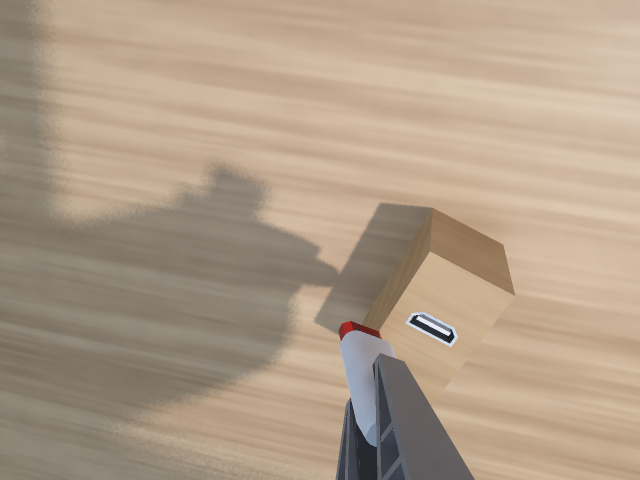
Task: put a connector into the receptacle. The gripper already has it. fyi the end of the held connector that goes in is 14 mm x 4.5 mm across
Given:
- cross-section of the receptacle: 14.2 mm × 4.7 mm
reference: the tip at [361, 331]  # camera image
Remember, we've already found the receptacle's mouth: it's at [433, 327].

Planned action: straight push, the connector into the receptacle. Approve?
Not yet. Tilt the connector's tail end 17 degrees left and 3 degrees away from the camera, pivoting on its tip. Move the connector 21.6 mm right and 3.9 mm toward the camera. Then guide it straight in.
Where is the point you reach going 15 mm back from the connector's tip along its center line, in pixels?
[369, 358]
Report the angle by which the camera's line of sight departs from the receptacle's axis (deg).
31 degrees
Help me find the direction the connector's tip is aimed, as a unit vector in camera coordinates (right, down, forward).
[-0.09, -0.38, 0.92]
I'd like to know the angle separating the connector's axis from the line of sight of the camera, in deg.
32 degrees
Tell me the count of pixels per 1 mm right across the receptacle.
3.3
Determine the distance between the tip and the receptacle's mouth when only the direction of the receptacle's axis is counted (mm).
3.1 mm
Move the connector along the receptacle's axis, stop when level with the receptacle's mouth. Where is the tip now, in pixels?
[362, 326]
